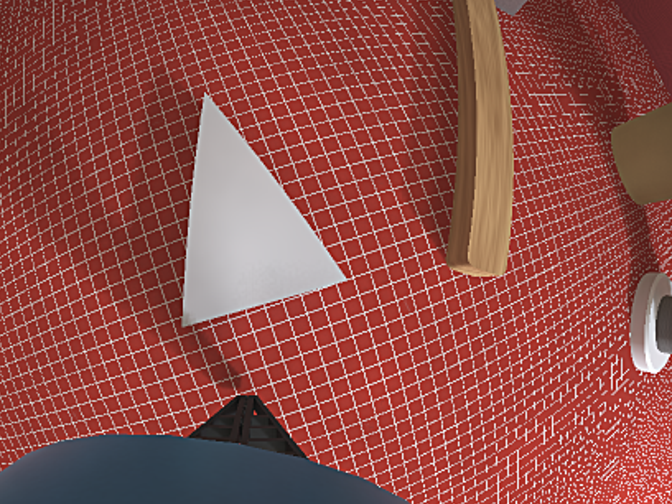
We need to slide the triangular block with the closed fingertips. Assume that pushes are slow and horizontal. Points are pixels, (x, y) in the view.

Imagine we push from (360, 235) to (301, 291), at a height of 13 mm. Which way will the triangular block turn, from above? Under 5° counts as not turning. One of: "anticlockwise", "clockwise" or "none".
clockwise
